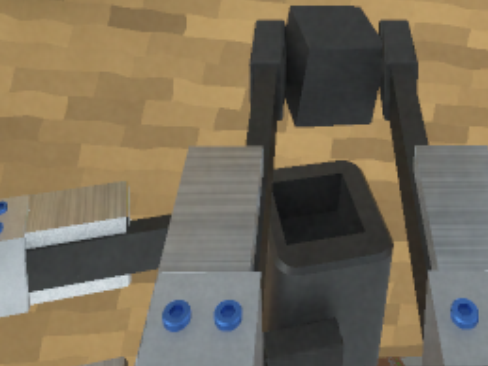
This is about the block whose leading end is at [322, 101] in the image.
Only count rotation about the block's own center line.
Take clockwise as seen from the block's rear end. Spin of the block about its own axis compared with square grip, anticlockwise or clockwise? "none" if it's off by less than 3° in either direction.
Anticlockwise
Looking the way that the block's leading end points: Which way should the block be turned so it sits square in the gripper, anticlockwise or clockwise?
Clockwise
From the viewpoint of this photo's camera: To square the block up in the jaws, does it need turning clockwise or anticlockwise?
Clockwise
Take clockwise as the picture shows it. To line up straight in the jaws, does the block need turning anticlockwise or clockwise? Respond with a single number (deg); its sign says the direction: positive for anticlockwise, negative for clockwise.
-16
